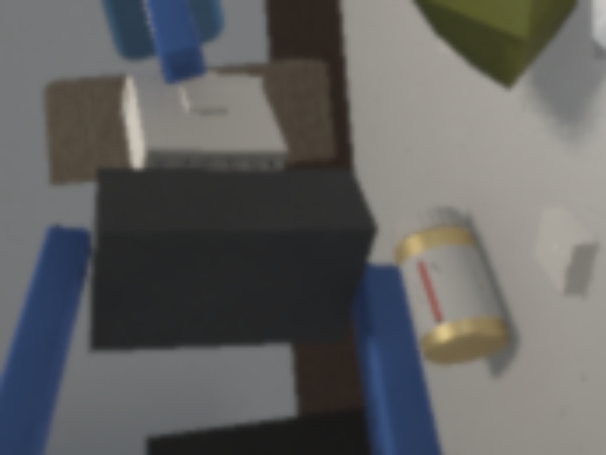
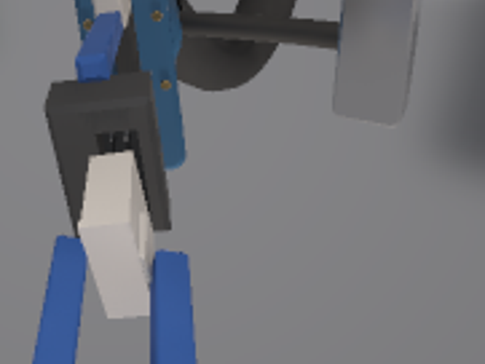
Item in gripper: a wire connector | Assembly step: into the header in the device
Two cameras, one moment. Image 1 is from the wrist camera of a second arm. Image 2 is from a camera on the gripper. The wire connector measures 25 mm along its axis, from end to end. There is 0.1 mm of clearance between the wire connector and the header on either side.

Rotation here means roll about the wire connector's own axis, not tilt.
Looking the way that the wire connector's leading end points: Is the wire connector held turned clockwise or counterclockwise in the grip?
Counterclockwise
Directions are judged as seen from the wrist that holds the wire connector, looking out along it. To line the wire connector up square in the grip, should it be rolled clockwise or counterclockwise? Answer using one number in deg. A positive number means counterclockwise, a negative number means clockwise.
-20
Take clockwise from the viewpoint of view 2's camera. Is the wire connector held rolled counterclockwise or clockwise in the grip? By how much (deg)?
20 degrees counterclockwise
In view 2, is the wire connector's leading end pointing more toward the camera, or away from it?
Away
